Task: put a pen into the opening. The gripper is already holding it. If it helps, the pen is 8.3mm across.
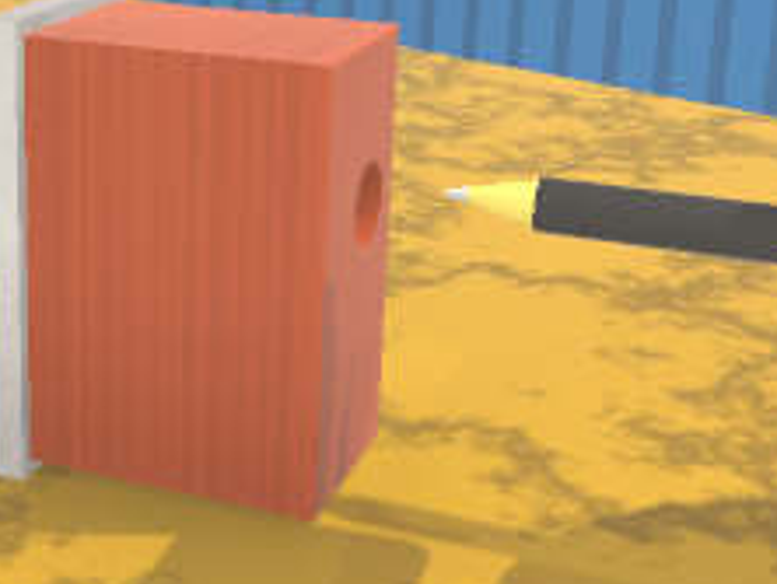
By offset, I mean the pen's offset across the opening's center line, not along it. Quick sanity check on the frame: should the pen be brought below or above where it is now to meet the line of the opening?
Below
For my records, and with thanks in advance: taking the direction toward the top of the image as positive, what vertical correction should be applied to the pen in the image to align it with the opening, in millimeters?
-3.4 mm
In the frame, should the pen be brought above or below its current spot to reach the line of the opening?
Below
